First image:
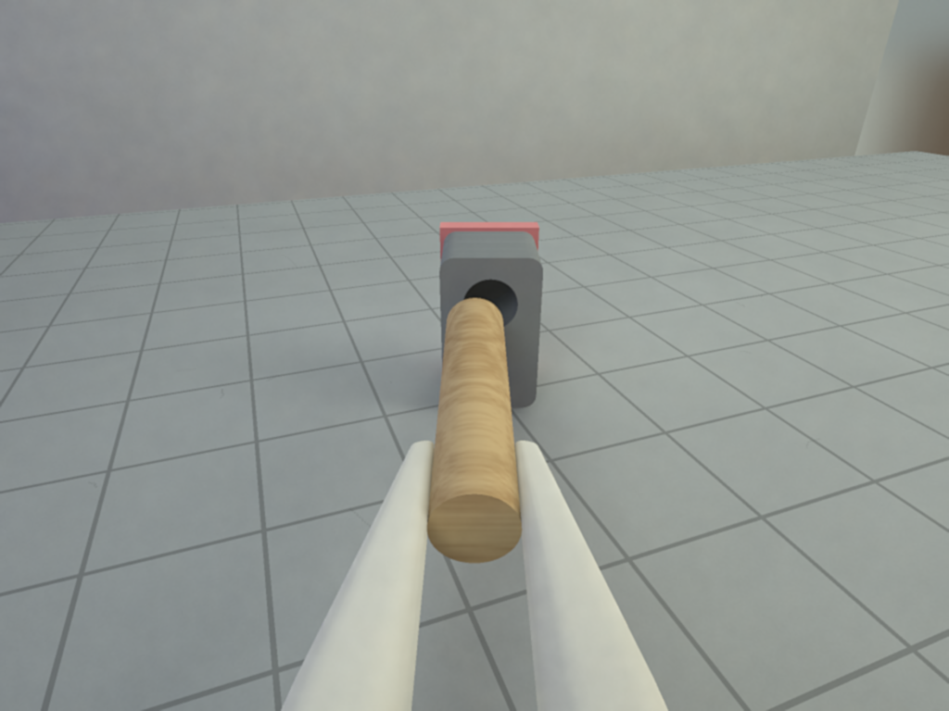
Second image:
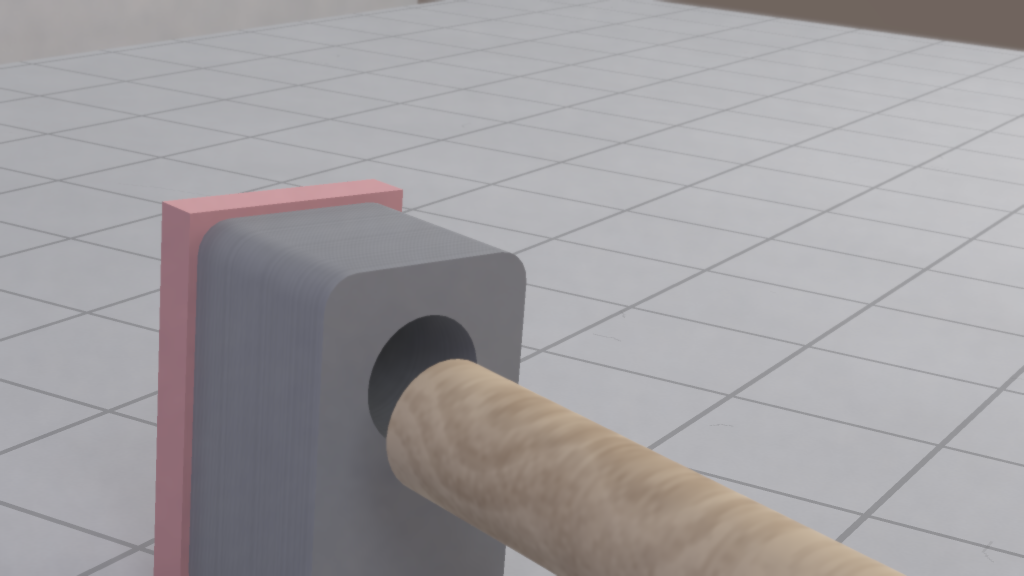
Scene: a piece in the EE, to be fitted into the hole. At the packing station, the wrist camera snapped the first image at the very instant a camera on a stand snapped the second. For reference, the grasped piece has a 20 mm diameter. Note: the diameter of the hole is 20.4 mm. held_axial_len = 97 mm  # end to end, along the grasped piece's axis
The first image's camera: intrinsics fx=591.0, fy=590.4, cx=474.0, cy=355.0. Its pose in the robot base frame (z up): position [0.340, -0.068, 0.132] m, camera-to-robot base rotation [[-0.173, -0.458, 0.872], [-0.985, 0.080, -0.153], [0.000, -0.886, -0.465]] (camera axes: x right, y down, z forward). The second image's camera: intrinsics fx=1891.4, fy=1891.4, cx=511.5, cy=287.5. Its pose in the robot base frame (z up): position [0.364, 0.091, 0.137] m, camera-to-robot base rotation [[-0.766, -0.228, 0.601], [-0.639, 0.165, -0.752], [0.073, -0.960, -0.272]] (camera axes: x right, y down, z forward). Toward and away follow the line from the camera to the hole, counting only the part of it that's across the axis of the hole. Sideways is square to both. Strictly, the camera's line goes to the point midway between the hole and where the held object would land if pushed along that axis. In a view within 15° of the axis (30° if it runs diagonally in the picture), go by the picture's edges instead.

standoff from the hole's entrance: 12.3 mm
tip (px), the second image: [443, 426]
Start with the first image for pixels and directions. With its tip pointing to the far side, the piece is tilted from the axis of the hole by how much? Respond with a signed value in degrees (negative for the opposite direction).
-2
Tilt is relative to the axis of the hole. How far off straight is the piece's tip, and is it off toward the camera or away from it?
2°, toward the camera
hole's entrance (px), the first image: [490, 305]
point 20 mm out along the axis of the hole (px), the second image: [510, 422]
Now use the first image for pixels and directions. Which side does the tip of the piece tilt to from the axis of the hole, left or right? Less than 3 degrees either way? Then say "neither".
neither
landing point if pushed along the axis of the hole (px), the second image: [391, 400]
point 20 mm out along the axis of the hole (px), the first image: [491, 328]
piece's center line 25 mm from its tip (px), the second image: [559, 489]
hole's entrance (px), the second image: [423, 381]
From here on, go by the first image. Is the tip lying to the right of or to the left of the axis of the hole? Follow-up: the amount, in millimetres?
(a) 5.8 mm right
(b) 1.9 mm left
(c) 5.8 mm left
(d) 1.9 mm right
c
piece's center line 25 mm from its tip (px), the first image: [474, 359]
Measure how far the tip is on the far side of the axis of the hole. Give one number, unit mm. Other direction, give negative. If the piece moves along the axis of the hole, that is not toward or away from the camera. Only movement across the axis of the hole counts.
1.8
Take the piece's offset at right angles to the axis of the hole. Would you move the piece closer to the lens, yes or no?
Yes
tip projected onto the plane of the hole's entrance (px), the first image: [474, 310]
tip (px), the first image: [474, 324]
